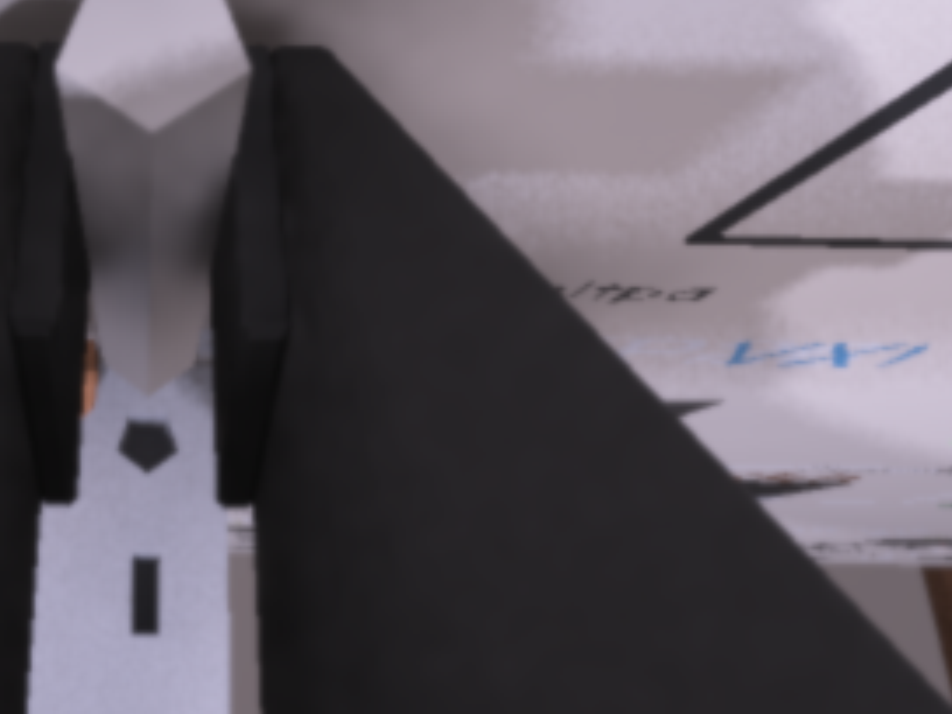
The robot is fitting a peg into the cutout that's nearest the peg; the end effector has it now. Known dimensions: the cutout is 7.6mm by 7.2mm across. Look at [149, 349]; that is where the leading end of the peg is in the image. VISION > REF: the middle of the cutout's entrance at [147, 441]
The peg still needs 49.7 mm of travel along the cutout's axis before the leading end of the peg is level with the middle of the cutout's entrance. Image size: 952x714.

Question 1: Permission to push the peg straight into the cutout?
Yes. It's lined up and straight, so guide it straight in.

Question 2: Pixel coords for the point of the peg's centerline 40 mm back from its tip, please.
[152, 143]

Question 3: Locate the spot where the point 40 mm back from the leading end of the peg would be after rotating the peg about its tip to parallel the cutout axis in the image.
[151, 149]

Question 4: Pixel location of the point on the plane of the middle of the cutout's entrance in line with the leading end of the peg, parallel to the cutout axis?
[147, 441]
